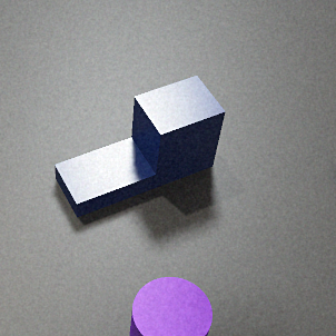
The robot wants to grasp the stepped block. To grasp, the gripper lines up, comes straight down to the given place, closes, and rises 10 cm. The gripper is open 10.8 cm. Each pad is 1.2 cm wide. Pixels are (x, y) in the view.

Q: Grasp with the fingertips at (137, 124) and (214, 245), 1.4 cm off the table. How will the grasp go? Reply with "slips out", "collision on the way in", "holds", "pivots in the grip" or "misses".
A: holds
